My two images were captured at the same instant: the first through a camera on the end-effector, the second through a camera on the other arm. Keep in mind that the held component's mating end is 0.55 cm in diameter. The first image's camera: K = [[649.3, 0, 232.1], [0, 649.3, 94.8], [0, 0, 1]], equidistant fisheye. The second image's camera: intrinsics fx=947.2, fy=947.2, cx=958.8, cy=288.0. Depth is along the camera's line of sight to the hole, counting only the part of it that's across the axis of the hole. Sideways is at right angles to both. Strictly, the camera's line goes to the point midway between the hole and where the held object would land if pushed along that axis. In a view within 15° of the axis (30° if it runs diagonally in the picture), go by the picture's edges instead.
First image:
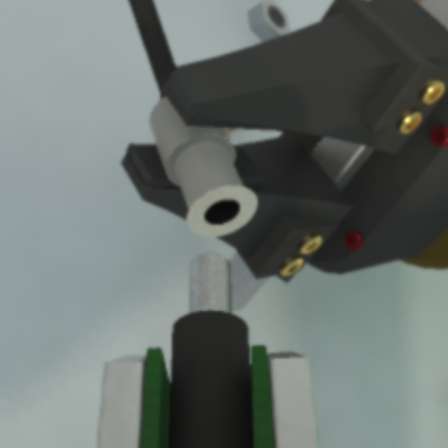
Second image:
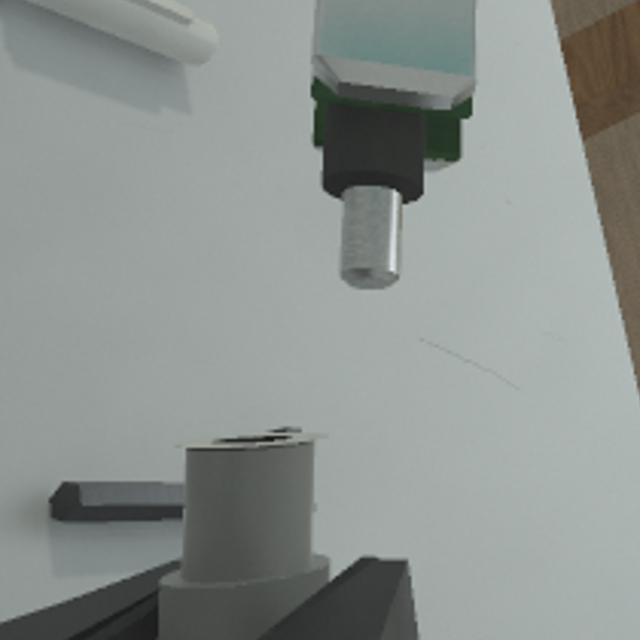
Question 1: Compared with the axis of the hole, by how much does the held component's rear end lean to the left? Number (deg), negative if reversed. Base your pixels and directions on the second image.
-1
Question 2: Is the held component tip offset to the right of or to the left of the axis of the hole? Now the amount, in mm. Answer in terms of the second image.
9.3 mm right
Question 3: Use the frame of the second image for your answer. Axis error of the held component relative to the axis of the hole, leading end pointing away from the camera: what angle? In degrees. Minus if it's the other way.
-17
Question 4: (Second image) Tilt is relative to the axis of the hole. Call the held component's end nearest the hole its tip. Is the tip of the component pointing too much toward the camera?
Yes
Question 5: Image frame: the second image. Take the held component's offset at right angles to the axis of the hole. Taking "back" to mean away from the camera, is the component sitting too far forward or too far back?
too far back
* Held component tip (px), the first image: (210, 260)
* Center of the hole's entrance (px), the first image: (222, 212)
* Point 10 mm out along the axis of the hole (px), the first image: (242, 258)
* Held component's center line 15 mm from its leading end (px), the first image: (210, 358)
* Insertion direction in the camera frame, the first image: [-0.32, -0.60, 0.74]
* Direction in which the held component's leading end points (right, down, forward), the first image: [-0.03, -0.62, 0.78]
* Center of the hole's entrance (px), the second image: (252, 440)
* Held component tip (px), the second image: (369, 284)
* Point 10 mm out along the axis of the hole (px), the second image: (255, 333)
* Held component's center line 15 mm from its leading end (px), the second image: (375, 155)
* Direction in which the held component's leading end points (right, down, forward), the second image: [0.14, 0.95, -0.29]
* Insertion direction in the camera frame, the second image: [0.00, 1.00, -0.04]
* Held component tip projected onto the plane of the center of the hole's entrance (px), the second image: (365, 428)
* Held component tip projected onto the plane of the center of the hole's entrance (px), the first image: (180, 183)
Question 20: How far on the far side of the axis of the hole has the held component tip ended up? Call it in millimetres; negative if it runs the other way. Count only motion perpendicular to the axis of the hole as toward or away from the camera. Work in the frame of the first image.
-10.2
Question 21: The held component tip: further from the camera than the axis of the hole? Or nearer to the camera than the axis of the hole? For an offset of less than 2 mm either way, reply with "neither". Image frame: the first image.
Nearer
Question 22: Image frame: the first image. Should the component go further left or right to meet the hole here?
right
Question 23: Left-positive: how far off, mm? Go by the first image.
4.4 mm
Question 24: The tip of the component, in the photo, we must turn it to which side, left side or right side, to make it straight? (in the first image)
left
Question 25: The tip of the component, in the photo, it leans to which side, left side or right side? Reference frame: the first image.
right
